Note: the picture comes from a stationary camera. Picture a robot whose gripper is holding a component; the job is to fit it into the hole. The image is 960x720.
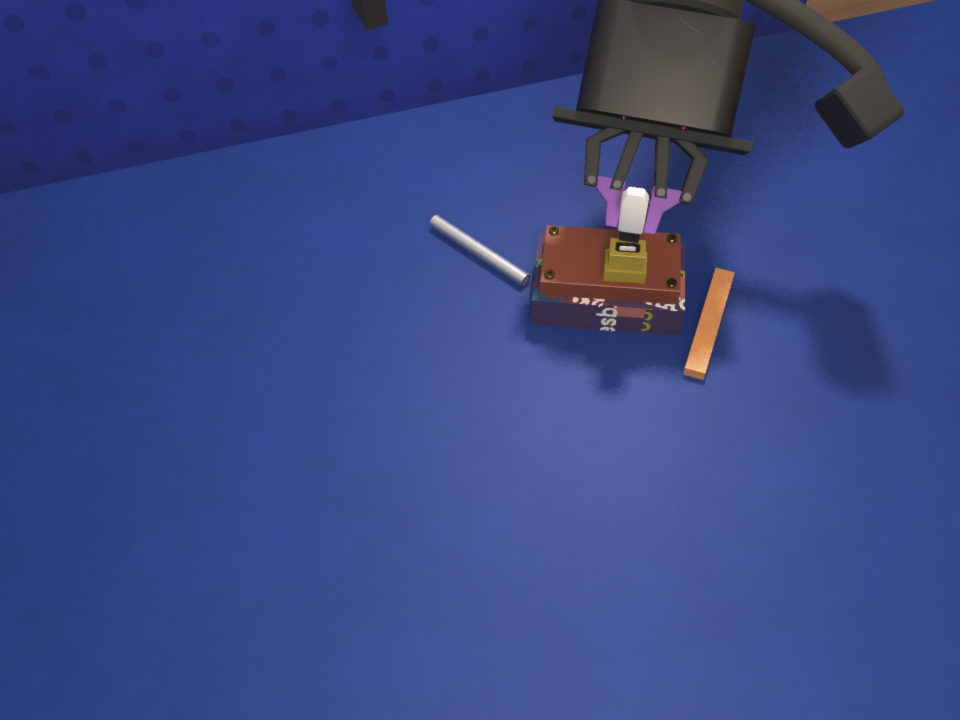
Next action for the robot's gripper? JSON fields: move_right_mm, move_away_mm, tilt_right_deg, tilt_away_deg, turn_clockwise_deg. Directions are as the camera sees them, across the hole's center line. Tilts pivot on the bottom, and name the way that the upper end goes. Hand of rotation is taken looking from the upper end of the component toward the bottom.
{"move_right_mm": 0.0, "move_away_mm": -3.8, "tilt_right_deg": 0, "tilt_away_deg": 7, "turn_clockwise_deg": -6}

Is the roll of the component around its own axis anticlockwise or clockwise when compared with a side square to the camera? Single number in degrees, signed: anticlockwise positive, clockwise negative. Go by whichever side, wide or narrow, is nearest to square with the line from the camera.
-1

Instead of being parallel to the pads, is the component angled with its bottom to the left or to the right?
right
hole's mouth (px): (627, 247)
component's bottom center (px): (629, 238)
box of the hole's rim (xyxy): [617, 243, 638, 251]
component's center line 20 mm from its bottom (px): (632, 219)
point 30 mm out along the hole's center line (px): (632, 212)
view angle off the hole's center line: 42 degrees
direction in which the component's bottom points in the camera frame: [0.05, 0.47, 0.88]
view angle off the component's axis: 36 degrees
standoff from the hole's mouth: 0.0035 m
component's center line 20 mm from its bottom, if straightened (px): (632, 216)
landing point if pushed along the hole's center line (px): (628, 242)
